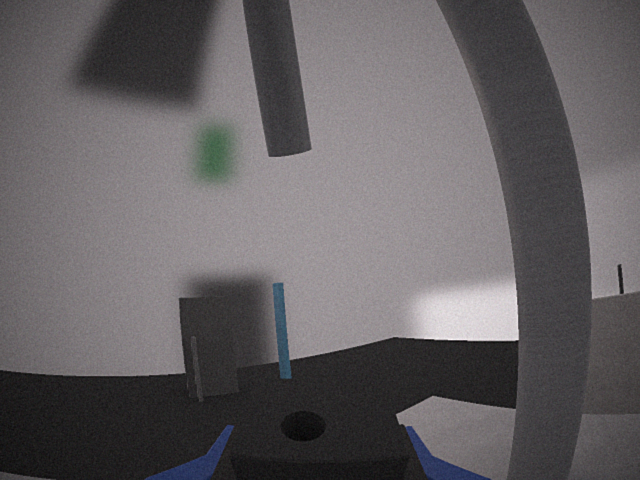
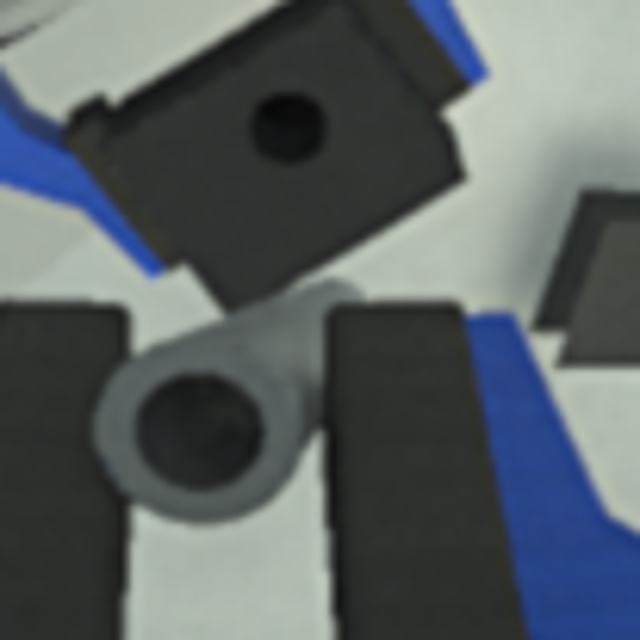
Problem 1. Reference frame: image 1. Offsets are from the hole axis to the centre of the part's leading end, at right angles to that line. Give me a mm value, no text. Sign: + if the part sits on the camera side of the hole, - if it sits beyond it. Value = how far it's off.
-6
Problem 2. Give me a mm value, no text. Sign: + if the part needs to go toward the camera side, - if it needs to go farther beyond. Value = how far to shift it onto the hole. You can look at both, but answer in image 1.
6
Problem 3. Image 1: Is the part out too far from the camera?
Yes
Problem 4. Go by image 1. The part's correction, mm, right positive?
2 mm
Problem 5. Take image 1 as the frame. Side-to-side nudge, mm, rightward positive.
2 mm
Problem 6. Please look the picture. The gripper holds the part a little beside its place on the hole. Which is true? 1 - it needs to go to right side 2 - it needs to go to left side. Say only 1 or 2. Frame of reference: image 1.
1
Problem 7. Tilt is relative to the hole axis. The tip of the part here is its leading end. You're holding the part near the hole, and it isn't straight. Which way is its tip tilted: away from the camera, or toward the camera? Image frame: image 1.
away
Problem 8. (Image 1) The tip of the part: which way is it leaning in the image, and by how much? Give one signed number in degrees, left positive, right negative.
-10°
